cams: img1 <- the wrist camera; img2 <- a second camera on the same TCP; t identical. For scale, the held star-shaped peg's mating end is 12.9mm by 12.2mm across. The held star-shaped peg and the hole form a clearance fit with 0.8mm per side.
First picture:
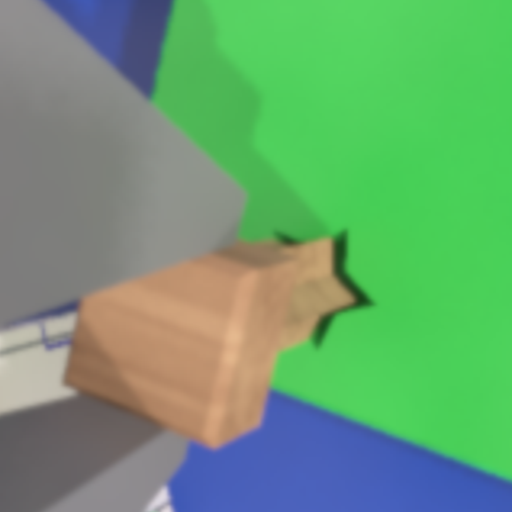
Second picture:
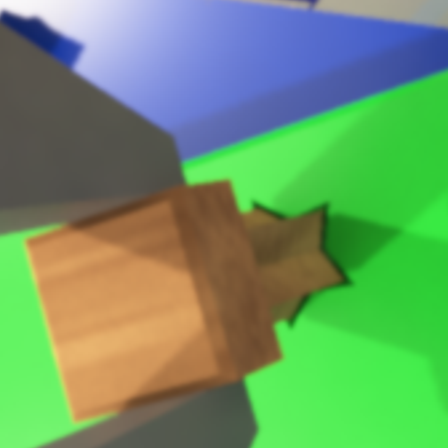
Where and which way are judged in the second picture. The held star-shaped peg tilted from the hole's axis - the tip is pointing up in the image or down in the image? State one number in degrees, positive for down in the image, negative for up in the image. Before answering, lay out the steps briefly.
Tip at (289, 258)
30 mm back along its center line: (165, 295)
If it were straight, that would be at (165, 295)
The difference has a component of 0.2 px up in the image
At about 10.89 px/mm, that's 0.2 / 10.89 = 0.0 mm
Its tail end leans asin(0.0 / 30) = 0° that way
=> 0
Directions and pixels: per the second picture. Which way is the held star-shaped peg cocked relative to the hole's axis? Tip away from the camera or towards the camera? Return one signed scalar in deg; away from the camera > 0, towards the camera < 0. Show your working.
Tip at (289, 258)
30 mm back along its center line: (165, 295)
If it were straight, that would be at (165, 295)
The difference has a component of 0.1 px towards the camera
At about 9.36 px/mm, that's 0.1 / 9.36 = 0.0 mm
Its tail end leans asin(0.0 / 30) = 0° that way
=> 0
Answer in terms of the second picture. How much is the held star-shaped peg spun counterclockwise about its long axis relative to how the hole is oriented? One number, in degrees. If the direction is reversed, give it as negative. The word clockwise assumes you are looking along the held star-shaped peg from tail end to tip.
0
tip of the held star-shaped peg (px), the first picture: (304, 283)
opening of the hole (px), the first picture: (313, 283)
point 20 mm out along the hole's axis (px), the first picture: (245, 305)
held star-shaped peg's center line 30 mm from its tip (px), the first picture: (191, 318)
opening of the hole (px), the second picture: (290, 258)
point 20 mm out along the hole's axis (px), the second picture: (213, 281)
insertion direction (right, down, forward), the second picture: [0.45, 0.01, 0.89]
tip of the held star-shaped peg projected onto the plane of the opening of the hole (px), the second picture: (294, 256)
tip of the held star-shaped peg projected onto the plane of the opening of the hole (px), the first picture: (308, 282)
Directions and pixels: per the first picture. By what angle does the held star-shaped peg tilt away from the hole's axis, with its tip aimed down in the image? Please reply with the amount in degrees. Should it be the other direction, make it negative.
0
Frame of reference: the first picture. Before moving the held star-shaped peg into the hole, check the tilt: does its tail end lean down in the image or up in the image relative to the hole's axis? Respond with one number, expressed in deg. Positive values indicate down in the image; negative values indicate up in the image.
0
